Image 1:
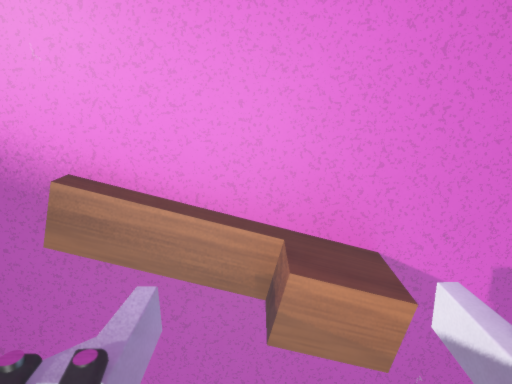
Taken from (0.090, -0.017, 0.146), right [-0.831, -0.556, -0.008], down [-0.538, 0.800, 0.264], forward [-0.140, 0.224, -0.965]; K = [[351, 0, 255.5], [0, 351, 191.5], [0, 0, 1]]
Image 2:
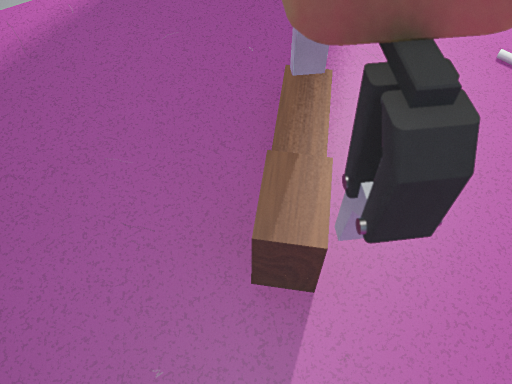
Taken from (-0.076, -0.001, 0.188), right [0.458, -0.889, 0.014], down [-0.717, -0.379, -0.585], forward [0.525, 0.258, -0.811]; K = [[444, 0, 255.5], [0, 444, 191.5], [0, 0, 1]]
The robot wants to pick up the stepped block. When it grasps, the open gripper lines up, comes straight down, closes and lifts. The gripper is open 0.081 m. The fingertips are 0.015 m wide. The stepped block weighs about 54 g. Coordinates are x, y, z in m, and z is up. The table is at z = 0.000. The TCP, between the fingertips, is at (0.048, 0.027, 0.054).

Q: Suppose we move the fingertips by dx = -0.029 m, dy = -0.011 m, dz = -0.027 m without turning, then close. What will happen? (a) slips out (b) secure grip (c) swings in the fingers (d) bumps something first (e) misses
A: b

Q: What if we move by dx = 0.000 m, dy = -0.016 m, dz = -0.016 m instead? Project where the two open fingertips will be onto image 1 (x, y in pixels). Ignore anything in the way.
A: (197, 245) and (444, 241)

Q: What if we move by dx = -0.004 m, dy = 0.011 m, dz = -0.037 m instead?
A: (180, 279) and (379, 276)

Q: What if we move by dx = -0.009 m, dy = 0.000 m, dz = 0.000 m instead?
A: (184, 323) and (455, 319)

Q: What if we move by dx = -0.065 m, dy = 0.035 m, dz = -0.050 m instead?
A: (269, 366) and (438, 365)

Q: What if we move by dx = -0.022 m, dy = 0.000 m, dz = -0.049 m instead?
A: (233, 268) and (417, 265)
